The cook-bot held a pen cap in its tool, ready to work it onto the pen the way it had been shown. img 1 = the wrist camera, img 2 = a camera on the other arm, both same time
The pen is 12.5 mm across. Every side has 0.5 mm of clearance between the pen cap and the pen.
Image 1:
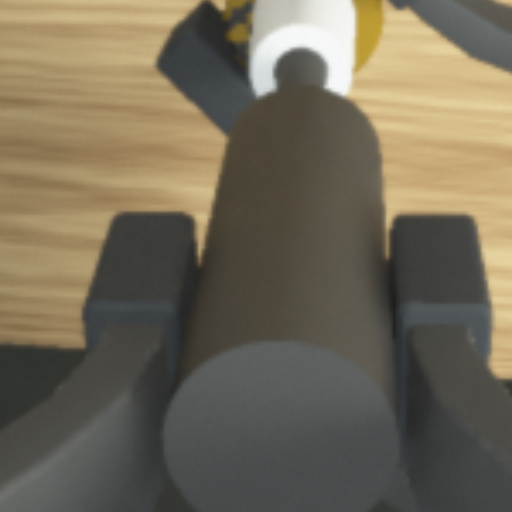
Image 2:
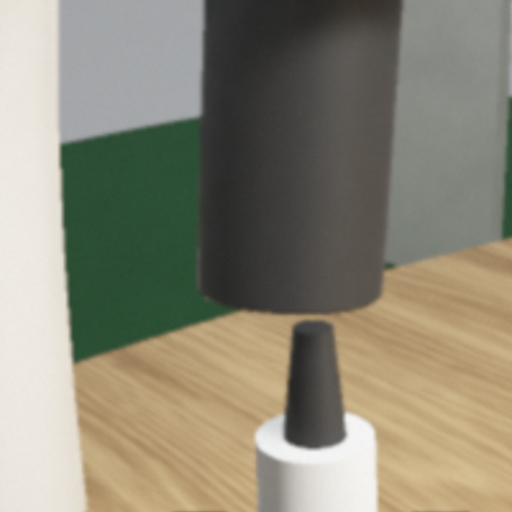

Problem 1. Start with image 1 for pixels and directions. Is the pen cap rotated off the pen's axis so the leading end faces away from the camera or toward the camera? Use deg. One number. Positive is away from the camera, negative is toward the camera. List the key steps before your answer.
If it were straight, the pen cap would be seen about 26° from end-on
It's seen about 21° from end-on
Its rear end leans 26 - 21 = 5° toward the camera, so its leading end points away from the camera
Answer: 5
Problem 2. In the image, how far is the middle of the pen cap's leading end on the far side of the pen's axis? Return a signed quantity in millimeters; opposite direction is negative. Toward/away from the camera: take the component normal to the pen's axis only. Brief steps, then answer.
Image 1: leading end at (303, 158), pen at (299, 113)
Image 2: leading end at (289, 291), pen at (312, 326)
Let g be the gap along the axis, d the offset away from image 1's camera, and s the offset to the right in image 1
s ≈ 0.6 mm
In image 1 it looks 4.5 mm out along the axis: 0.41 g + 0.91 d = 4.5
In image 2 it looks 3.1 mm out along the axis: 0.93 g - 0.23 d - 0.27 s = 3.1
Solving: g = 4.3 mm, d = 3.0 mm
Answer: 3.0
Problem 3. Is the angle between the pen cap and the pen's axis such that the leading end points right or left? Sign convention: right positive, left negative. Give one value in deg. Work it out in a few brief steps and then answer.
Leading end at (303, 158)
50 mm back along its center line: (283, 411)
If it were straight, that would be at (293, 468)
The difference has a component of 11.9 px left
At about 14.13 px/mm, that's 11.9 / 14.13 = 0.8 mm
Its rear end leans asin(0.8 / 50) = 1° that way, so its leading end points right
Answer: 1
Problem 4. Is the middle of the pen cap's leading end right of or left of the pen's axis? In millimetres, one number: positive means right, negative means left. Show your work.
Leading end at (303, 158), pen at (299, 113)
Gap along the axis ≈ 4.3 mm
Pushed straight on, it lands at (303, 140)
Its miss has a component of 5.5 px right
Scale that way ≈ 9.63 px/mm
Offset = 5.5 / 9.63 = 0.6 mm
Answer: 0.6
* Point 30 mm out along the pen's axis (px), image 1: (293, 260)
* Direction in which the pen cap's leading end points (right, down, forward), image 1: [-0.02, -0.46, 0.89]
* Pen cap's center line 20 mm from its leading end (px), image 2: (300, 60)
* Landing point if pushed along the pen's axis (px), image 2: (291, 336)
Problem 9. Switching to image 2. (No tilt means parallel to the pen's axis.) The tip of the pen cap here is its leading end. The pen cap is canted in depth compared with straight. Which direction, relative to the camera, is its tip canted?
Toward the camera
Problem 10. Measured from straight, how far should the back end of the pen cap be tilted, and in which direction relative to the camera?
4°, toward the camera
